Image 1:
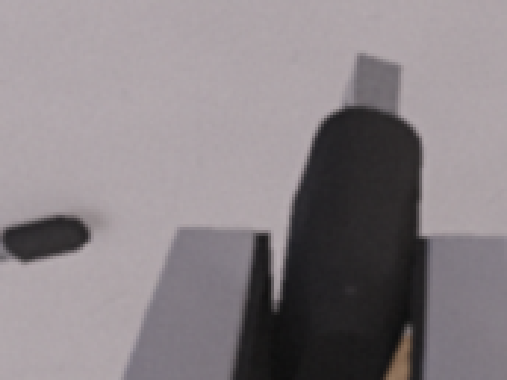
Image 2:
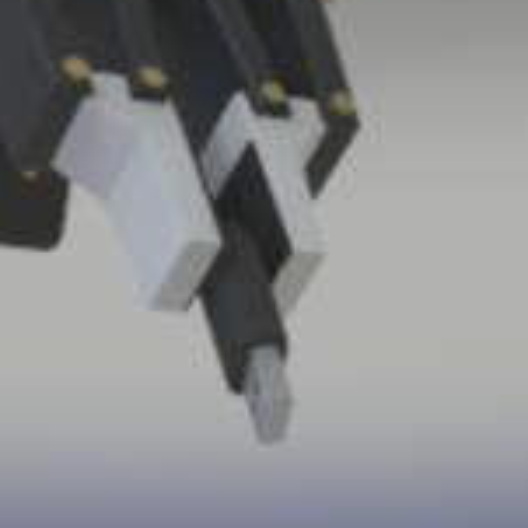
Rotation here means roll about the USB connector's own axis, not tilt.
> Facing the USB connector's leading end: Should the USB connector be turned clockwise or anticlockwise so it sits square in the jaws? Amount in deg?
17° clockwise
